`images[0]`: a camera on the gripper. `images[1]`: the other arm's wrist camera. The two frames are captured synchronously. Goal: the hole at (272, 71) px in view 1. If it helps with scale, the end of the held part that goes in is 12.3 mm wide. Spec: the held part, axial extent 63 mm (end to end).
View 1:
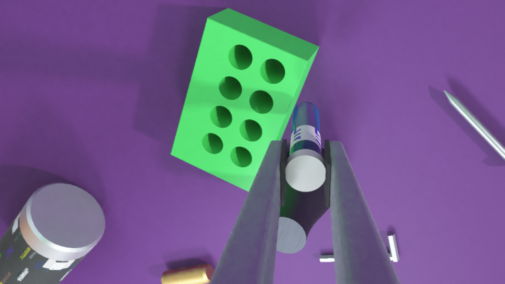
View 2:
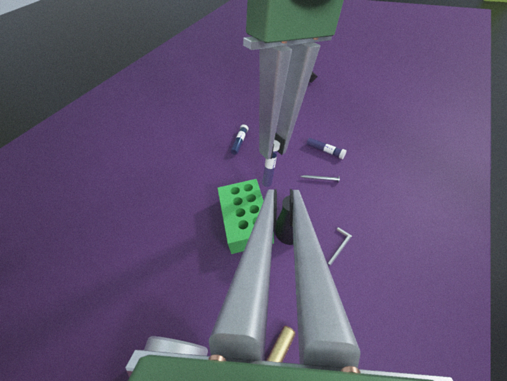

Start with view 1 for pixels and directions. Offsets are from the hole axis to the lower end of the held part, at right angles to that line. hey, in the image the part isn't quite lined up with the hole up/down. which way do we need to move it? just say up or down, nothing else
up
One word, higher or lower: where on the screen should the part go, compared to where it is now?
higher
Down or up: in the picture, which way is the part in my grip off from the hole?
down
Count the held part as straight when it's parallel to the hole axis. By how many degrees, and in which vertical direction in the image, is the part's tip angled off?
2° down
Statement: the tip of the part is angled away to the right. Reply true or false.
false
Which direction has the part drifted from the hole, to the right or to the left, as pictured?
It has drifted to the right.
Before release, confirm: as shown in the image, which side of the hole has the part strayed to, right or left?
Right
